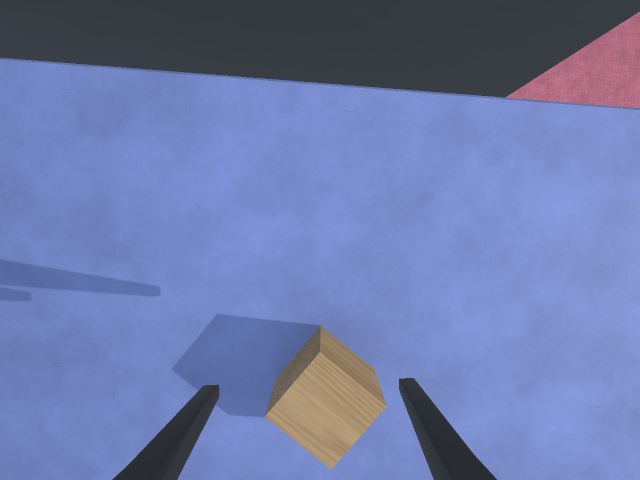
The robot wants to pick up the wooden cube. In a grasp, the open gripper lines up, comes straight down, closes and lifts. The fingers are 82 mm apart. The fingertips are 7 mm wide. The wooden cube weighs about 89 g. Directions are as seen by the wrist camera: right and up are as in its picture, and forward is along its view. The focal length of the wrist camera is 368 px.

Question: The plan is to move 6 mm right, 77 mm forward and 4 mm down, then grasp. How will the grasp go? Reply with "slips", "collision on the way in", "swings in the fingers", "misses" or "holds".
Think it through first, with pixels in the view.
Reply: Open fingertips: (259, 348) and (382, 344)
Their height above the table: 30 mm
Way in: clear.
The fingers overlap it by 23 mm from their tips.
They meet a corner or a slope.
That's too steep for friction to hold.
Answer: slips

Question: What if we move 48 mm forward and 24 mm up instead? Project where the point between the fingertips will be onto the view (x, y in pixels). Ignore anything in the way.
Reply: (311, 312)

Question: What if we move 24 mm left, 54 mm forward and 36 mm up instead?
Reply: (272, 292)

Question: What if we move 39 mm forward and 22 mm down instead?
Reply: (310, 398)

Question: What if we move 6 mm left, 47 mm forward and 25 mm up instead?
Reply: (301, 312)

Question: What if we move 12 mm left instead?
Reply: (282, 387)

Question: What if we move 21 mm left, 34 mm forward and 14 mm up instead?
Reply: (271, 337)

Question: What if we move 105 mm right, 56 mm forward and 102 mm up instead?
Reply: (484, 183)
